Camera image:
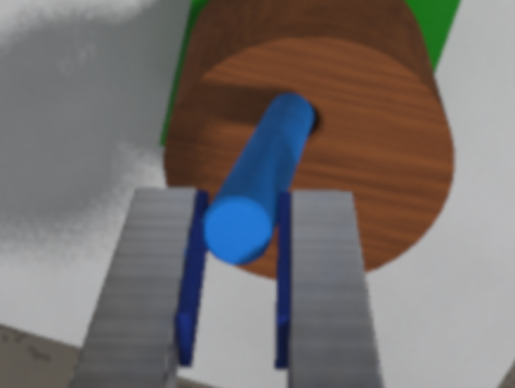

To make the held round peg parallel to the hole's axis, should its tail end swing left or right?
Right

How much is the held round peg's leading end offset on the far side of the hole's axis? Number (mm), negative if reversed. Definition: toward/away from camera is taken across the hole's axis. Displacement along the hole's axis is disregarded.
-5

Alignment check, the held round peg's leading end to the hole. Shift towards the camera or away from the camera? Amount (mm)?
Away, 5 mm

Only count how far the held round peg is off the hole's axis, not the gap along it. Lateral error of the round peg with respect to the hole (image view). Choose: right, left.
Left

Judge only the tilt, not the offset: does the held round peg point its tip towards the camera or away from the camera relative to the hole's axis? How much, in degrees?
Away, 18°

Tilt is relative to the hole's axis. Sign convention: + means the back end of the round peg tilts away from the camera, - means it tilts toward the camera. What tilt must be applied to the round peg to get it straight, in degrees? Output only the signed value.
+18

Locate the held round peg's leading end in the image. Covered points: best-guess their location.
(290, 114)

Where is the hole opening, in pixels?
(296, 122)

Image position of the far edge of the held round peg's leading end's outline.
(289, 134)

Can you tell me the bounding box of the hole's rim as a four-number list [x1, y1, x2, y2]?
[273, 102, 319, 142]

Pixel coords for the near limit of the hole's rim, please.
(296, 102)

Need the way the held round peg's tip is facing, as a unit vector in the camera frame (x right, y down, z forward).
[0.10, -0.09, 0.99]

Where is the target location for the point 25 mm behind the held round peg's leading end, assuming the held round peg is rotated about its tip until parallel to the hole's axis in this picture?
(290, 177)

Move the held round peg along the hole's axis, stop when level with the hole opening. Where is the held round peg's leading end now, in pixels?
(290, 105)

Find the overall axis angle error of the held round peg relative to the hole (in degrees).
19°
